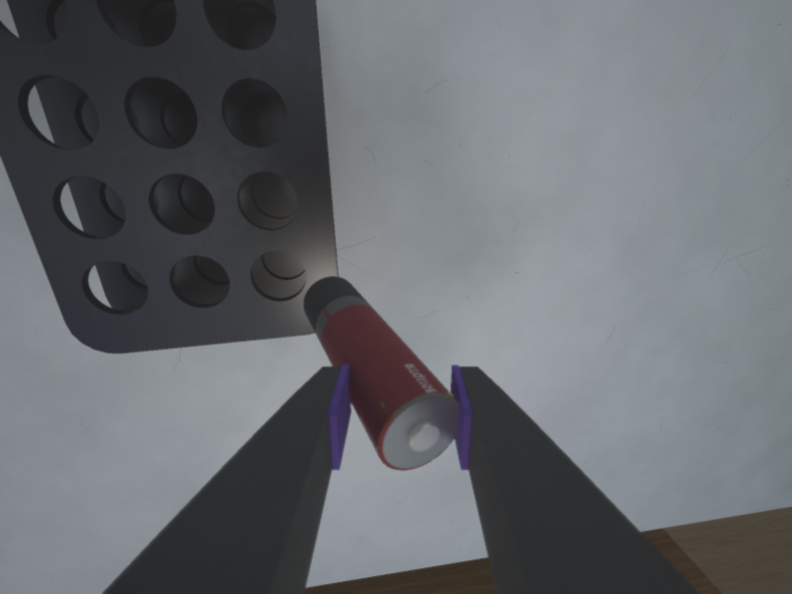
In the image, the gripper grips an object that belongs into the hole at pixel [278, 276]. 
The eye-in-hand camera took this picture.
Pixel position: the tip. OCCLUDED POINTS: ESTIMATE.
(330, 301)

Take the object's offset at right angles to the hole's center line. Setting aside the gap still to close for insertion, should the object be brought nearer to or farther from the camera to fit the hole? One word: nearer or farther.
nearer

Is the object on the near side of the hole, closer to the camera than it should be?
No

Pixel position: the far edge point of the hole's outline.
(275, 301)

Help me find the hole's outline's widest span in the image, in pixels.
56

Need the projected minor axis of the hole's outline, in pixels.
50

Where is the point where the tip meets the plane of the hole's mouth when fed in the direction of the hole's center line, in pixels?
(329, 288)

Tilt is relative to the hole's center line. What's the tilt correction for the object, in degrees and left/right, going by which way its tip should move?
15° right

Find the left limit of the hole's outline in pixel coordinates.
(250, 272)

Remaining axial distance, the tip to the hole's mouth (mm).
13.3 mm

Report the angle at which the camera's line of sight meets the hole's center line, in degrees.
19

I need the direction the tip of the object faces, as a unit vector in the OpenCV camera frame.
[-0.43, -0.38, 0.82]
